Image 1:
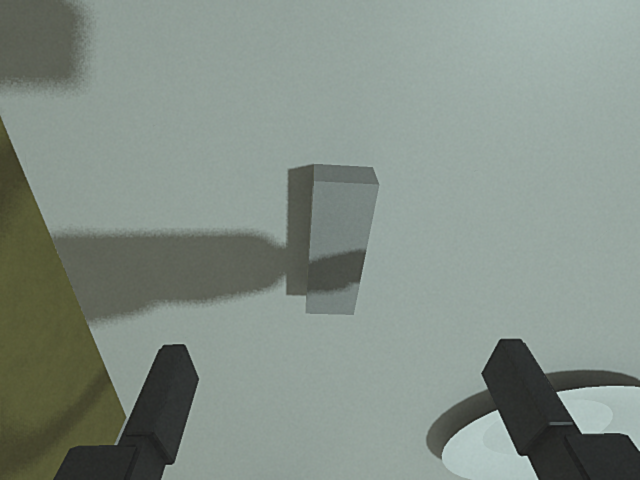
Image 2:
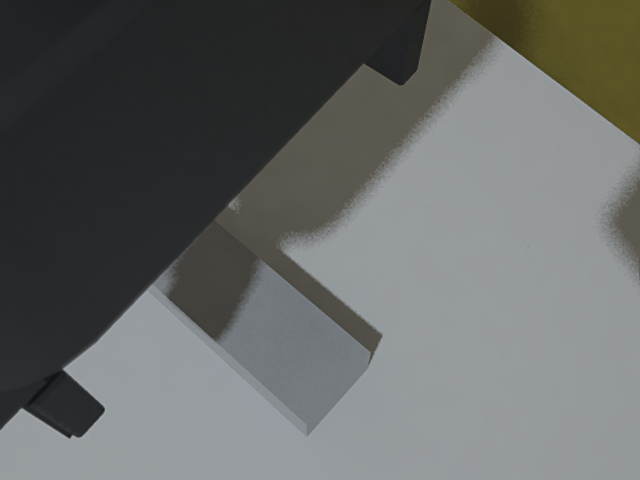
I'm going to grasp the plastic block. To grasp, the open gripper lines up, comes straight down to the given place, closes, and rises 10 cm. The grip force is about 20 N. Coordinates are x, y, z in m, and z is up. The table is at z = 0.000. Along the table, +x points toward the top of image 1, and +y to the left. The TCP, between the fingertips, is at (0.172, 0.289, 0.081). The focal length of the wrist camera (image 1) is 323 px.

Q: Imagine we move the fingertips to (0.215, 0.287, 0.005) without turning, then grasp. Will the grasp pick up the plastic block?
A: Yes.

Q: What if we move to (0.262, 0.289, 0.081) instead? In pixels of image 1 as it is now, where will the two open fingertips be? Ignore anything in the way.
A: (78, 79) and (637, 79)

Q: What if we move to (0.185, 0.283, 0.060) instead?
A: (218, 291) and (491, 287)

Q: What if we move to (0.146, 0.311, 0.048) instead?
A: (180, 331) and (397, 327)

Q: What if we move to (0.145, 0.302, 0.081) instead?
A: (177, 401) and (437, 395)
